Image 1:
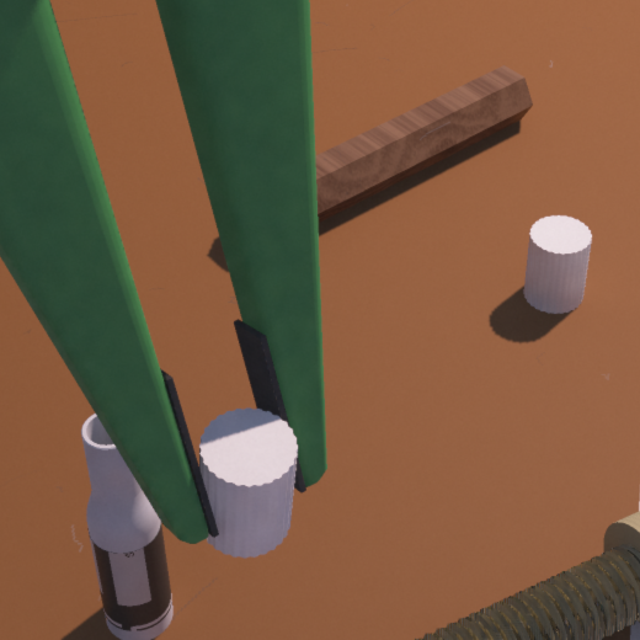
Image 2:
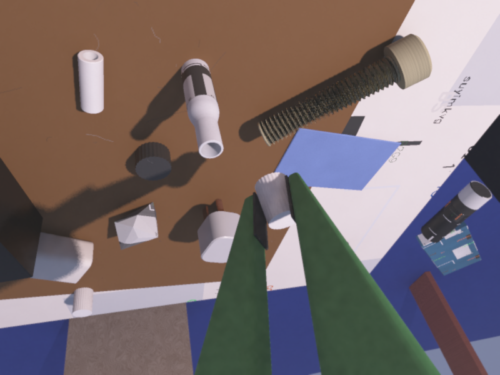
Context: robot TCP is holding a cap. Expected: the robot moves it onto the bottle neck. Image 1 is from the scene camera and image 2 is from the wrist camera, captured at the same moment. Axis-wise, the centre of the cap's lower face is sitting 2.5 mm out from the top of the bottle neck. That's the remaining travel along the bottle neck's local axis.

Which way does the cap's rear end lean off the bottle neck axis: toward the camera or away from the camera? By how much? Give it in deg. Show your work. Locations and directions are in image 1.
If it were straight, the cap would be seen about 40° from end-on
It's seen about 34° from end-on
Its rear end leans 40 - 34 = 6° toward the camera, so its leading end points away from the camera
Answer: Toward, 6 deg
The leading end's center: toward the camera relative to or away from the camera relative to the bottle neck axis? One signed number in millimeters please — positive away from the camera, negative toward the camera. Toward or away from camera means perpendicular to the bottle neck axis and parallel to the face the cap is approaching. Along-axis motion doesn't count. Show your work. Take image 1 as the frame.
Image 1: leading end at (244, 518), bottle neck at (108, 428)
Image 2: leading end at (270, 182), bottle neck at (211, 149)
Let g be the gap along the axis, d the offset away from image 1's camera, and s the offset to the right in image 1
s ≈ 22.0 mm
In image 1 it looks -19.4 mm out along the axis: 0.7 g + 0.72 d - 0.04 s = -19.4
In image 2 it looks 20.5 mm out along the axis: 0.7 g - 0.71 d - 0.06 s = 20.5
Solving: g = 2.6 mm, d = -28.2 mm
Answer: -28.2
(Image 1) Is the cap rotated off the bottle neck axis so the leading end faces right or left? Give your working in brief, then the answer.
Leading end at (244, 518)
20 mm back along its center line: (248, 448)
If it were straight, that would be at (238, 439)
The difference has a component of 8.6 px right
At about 6.14 px/mm, that's 8.6 / 6.14 = 1.4 mm
Its rear end leans asin(1.4 / 20) = 4° that way, so its leading end points left
Answer: Left
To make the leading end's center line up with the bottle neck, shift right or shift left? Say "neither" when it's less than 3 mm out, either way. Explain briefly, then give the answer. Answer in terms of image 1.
Leading end at (244, 518), bottle neck at (108, 428)
Gap along the axis ≈ 2.5 mm
Pushed straight on, it lands at (245, 528)
Its miss has a component of 123.1 px right
Scale that way ≈ 5.59 px/mm
Offset = 123.1 / 5.59 = 22.0 mm
Answer: Left
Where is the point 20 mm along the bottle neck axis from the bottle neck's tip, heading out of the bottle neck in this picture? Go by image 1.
(95, 351)
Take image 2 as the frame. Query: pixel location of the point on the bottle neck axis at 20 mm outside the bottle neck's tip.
(218, 186)
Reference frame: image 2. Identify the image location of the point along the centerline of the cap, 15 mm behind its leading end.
(281, 209)
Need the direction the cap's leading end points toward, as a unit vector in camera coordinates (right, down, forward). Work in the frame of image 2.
[-0.29, -0.80, 0.53]
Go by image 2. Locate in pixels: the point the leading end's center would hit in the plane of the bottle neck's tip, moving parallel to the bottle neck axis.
(269, 178)
